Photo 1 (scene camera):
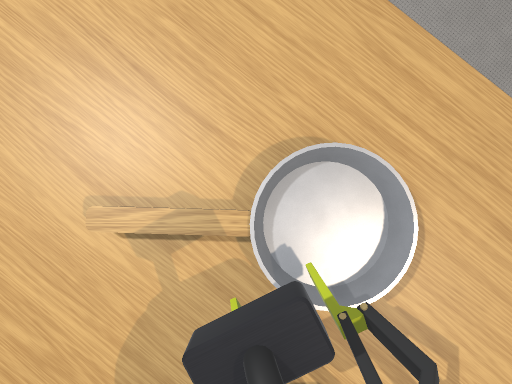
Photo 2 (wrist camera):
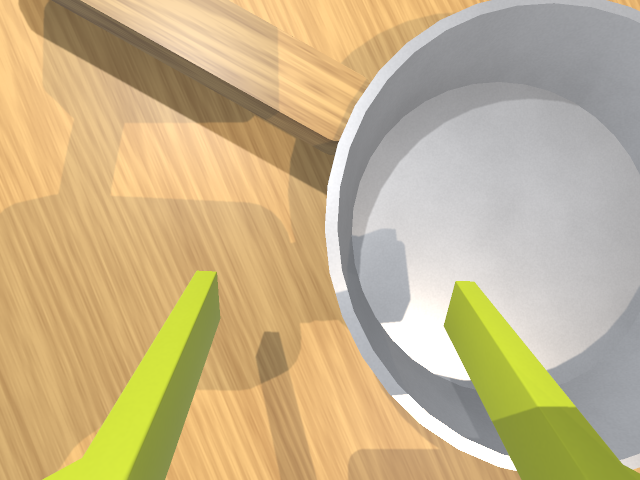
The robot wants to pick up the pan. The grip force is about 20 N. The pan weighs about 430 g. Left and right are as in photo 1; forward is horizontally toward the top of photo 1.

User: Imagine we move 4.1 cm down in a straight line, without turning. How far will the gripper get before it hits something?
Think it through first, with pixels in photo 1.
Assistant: Path of the gripper's tip: (273, 287) to (271, 275)
Height above the table: 3.8 cm to -0.3 cm
After 3.1 cm, a finger hits the pan at (309, 267).
Answer: About 3.1 cm
